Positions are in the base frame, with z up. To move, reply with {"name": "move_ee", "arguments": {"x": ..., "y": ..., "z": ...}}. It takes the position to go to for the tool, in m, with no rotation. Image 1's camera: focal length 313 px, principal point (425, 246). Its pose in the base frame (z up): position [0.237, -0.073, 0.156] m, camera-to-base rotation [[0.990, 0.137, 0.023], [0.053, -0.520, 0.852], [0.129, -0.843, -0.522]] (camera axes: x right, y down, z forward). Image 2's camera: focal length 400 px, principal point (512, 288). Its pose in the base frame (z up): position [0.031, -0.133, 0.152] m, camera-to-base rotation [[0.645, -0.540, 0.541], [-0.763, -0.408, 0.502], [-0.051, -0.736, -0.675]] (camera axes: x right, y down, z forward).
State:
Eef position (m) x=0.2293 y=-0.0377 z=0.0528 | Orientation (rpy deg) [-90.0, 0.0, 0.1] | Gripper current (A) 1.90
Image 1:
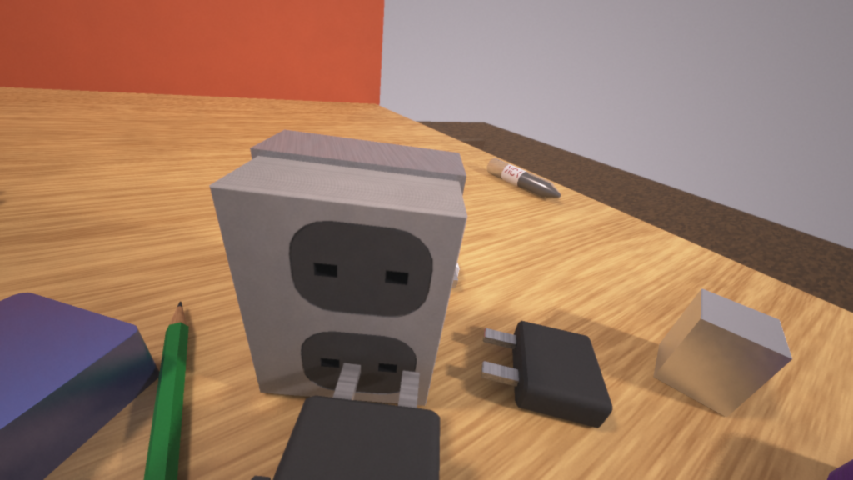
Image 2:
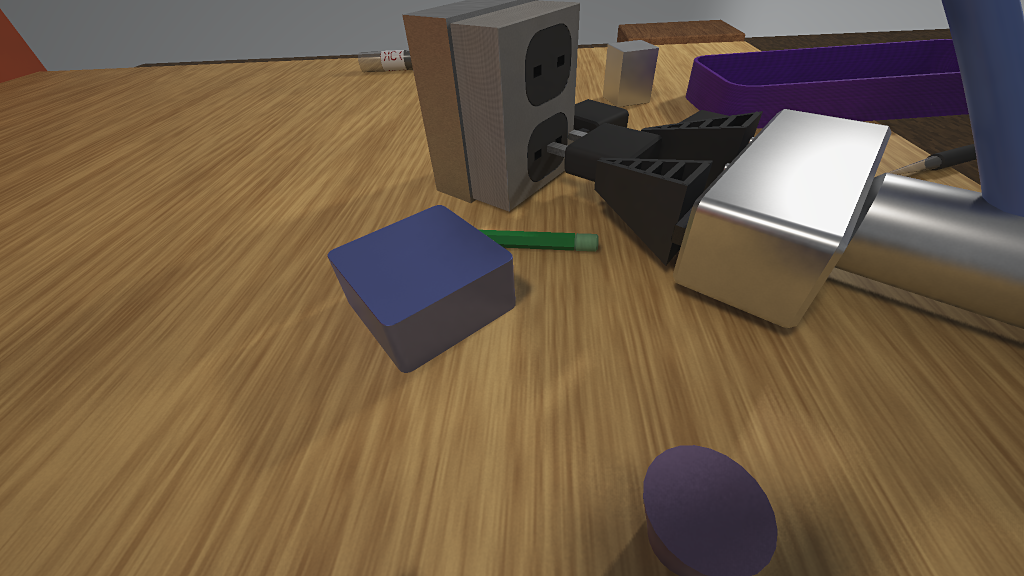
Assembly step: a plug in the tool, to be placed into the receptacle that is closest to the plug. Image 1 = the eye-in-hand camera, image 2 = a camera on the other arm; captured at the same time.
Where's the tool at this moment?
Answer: x=0.2293 y=-0.0377 z=0.0528
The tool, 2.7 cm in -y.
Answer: {"name": "move_ee", "arguments": {"x": 0.2293, "y": -0.0647, "z": 0.0528}}
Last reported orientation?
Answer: [-90.0, 0.0, 0.1]
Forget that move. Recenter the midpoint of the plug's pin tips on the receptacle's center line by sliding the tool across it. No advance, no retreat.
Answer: {"name": "move_ee", "arguments": {"x": 0.2203, "y": -0.0381, "z": 0.0511}}
